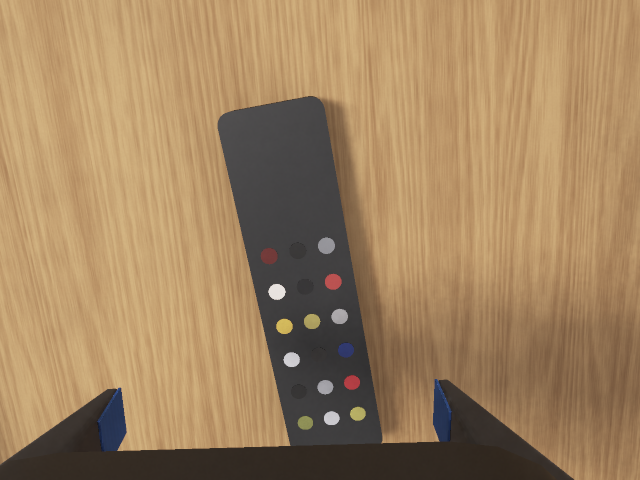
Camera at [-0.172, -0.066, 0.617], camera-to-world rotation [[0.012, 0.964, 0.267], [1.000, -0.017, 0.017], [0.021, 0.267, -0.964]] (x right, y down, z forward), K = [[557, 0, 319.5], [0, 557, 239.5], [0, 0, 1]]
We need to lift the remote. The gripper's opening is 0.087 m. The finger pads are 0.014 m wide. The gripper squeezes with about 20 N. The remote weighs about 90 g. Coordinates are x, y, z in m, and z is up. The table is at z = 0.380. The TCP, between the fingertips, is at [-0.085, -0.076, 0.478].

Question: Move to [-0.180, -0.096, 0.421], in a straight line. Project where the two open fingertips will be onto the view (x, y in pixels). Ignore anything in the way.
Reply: [88, 64] and [348, 59]

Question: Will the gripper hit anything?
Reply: No.
